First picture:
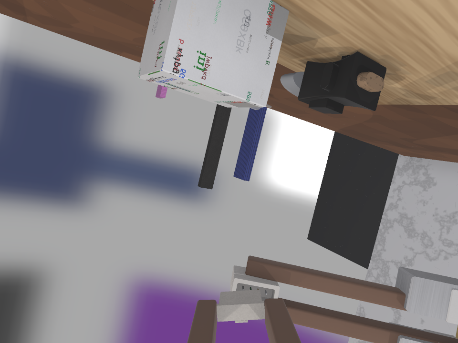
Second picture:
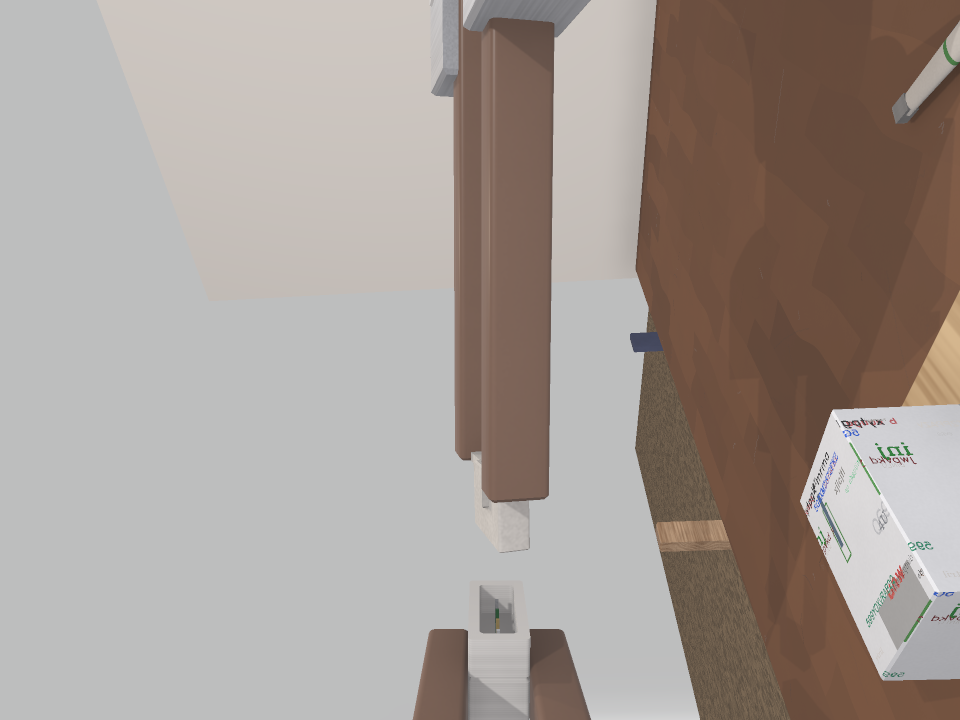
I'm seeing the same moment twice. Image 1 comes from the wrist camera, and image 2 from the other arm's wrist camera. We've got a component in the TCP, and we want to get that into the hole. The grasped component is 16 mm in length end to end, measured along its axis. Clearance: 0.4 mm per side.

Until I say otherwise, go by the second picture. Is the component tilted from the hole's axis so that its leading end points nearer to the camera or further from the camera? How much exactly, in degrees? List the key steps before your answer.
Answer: If it were straight, the component would be seen about 69° from end-on
It's seen about 70° from end-on
Its rear end leans 70 - 69 = 1° further from the camera, so its leading end points nearer to the camera
=> Nearer, 1°
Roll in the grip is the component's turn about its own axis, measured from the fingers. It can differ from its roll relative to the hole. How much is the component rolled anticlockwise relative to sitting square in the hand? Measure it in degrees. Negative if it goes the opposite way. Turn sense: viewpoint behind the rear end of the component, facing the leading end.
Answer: 3
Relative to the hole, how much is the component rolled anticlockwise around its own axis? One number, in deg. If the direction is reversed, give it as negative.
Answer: 15
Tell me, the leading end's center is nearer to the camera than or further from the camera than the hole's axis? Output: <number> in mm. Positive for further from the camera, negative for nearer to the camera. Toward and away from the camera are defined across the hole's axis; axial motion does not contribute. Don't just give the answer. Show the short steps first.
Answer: The second picture: leading end at [500, 535], hole at [497, 607]
The first picture: leading end at [240, 297], hole at [255, 293]
Let g be the gap along the axis, d the offset away from the second picture's camera, and s the offset to the right in the second picture
s ≈ 0.7 mm
In the second picture it looks 14.4 mm out along the axis: 0.89 g + 0.45 d = 14.4
In the first picture it looks -7.4 mm across the axis (right is positive): -0.91 d + 0.41 s = -7.4
Solving: g = 11.9 mm, d = 8.4 mm
=> 8.4
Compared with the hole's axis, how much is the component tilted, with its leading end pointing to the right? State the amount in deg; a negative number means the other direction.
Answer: 1
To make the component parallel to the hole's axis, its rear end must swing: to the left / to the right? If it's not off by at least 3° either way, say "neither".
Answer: neither
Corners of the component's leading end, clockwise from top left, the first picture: [220, 291], [260, 289], [261, 302], [221, 305]
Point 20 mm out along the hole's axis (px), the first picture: [258, 309]
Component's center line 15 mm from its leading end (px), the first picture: [240, 311]
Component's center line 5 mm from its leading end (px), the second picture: [500, 513]
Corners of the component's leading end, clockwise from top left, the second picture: [474, 523], [502, 519], [530, 550], [499, 553]
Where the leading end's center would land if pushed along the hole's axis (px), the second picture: [500, 588]
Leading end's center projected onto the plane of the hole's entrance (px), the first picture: [239, 288]
